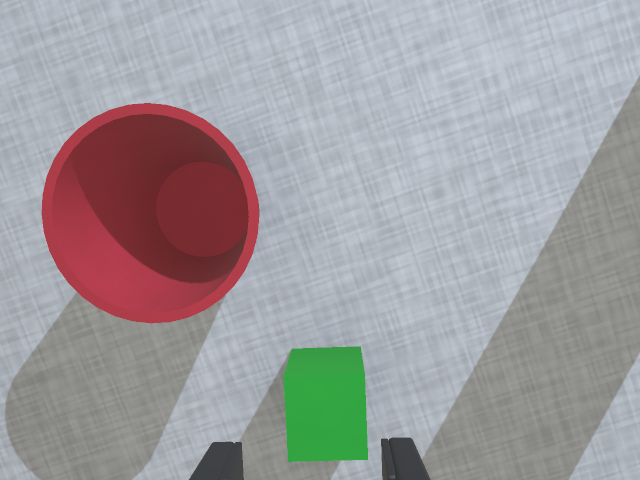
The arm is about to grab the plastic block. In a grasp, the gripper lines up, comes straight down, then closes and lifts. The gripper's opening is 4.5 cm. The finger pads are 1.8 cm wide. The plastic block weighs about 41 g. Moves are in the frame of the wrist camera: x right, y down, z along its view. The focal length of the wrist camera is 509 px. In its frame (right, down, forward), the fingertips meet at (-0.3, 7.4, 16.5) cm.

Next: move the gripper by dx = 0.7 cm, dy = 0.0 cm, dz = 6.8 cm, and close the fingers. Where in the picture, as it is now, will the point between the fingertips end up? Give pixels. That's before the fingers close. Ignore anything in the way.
(330, 400)

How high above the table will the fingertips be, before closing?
1.3 cm

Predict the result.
It's held firmly, and lifts cleanly.

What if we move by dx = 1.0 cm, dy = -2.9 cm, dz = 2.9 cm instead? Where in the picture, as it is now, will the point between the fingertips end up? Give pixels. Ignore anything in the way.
(340, 358)

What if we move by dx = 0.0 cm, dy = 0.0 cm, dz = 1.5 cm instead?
(312, 447)
